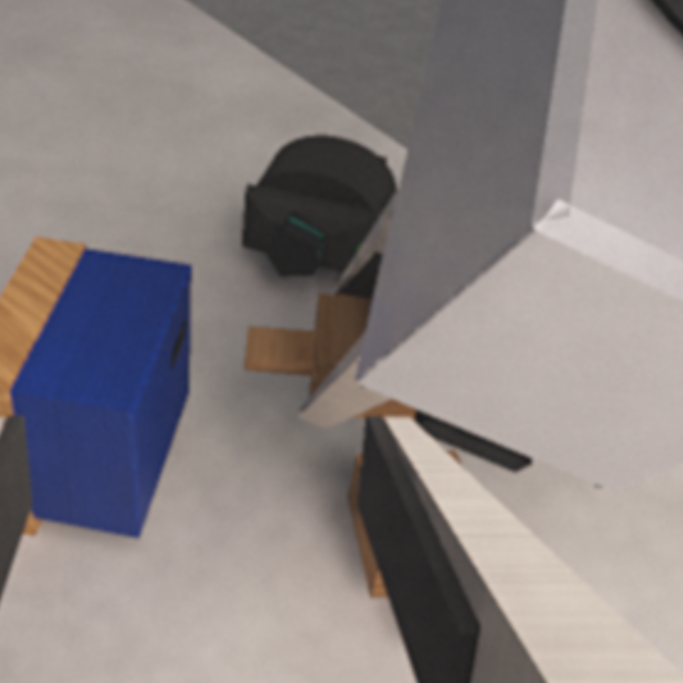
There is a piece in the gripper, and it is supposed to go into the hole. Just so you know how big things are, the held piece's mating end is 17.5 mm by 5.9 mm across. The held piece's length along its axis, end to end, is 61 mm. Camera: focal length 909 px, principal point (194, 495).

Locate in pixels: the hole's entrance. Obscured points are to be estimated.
(178, 344)
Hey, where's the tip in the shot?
(245, 348)
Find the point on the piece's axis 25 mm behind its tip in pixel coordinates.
(328, 354)
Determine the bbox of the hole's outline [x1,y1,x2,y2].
[171, 322, 185, 366]
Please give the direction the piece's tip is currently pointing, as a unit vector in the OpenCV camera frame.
[-0.99, -0.09, 0.07]
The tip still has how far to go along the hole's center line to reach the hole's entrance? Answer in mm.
20.4 mm
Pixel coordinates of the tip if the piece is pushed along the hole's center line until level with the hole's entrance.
(180, 337)
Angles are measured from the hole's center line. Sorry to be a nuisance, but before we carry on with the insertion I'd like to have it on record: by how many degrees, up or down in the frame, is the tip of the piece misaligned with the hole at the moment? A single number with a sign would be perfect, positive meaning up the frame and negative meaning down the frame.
-5°
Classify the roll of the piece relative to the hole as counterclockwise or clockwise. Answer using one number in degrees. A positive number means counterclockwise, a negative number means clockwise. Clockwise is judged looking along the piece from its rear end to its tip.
1
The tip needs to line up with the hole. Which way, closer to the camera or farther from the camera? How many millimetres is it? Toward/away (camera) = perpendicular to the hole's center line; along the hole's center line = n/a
Unclear from this view: somewhere between 14.0 mm closer and 4.0 mm farther. A closer look or another angle would help.
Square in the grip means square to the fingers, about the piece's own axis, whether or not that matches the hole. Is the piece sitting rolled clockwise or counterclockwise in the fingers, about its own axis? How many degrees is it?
clockwise, 16 degrees
